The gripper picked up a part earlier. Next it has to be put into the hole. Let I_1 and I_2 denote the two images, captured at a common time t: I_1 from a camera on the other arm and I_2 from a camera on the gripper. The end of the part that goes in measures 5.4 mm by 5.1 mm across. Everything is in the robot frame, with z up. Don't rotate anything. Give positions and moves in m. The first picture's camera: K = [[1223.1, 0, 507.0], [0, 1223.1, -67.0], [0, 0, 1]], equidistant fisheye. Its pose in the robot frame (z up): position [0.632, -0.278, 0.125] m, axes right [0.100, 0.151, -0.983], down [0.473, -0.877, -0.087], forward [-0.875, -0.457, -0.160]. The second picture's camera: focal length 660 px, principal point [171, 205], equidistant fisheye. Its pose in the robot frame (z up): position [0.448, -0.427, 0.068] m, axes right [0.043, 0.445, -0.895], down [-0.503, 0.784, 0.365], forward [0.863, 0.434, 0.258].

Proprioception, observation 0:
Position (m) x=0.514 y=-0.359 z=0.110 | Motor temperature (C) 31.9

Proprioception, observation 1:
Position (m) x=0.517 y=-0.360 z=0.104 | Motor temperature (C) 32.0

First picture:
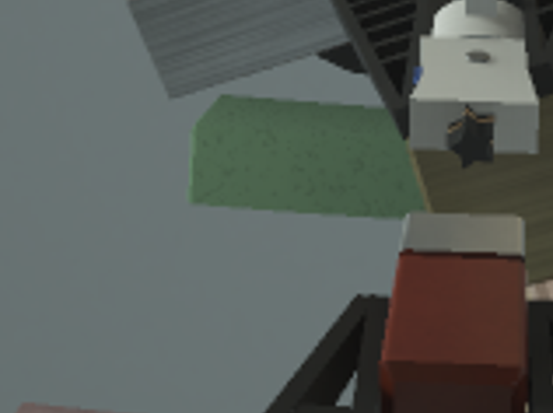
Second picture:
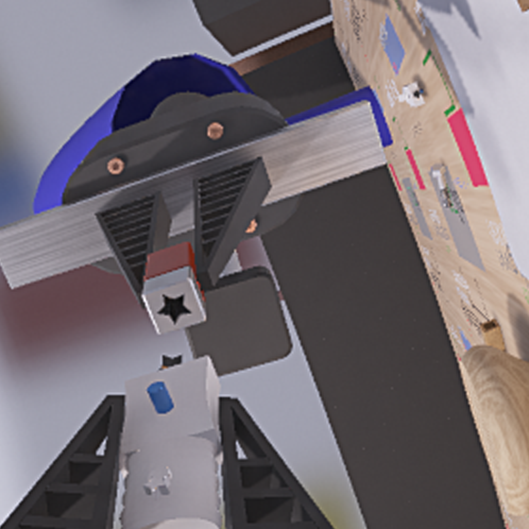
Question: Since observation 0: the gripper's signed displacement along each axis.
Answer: x=0.003 y=-0.001 z=-0.006
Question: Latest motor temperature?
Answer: 32.0 C
